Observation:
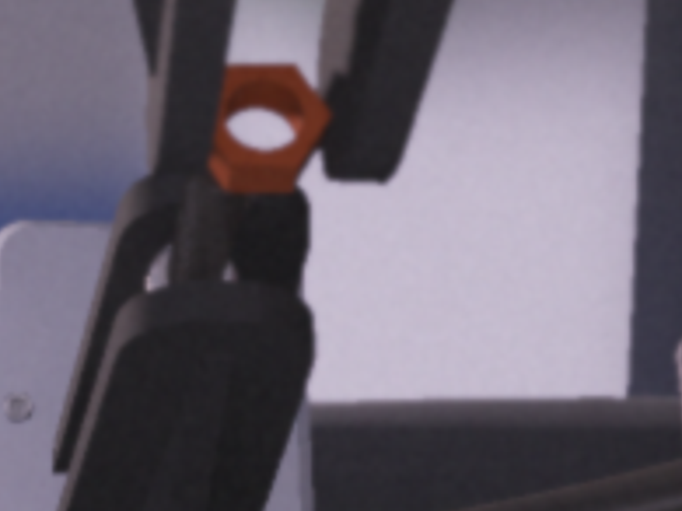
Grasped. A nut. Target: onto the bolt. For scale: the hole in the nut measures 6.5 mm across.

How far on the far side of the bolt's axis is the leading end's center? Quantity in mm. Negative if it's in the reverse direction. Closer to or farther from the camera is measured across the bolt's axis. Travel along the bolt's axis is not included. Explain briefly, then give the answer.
Leading end at (257, 143), bolt at (224, 163)
Gap along the axis ≈ 1.9 mm
Pushed straight on, it lands at (254, 154)
Its miss has a component of 16.6 px away from the camera
Scale that way ≈ 9.87 px/mm
Offset = 16.6 / 9.87 = 1.7 mm
Answer: 1.7
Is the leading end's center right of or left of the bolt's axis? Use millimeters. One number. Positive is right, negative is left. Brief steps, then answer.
Leading end at (257, 143), bolt at (224, 163)
Gap along the axis ≈ 1.9 mm
Pushed straight on, it lands at (254, 154)
Its miss has a component of 26.1 px right
Scale that way ≈ 11.51 px/mm
Offset = 26.1 / 11.51 = 2.3 mm
Answer: 2.3
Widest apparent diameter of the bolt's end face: 66 px
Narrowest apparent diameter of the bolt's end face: 57 px
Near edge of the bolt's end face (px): (216, 191)
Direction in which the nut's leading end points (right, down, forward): [0.02, 0.34, 0.94]
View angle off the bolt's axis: 32°
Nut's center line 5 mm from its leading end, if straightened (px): (267, 111)
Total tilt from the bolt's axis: 4°
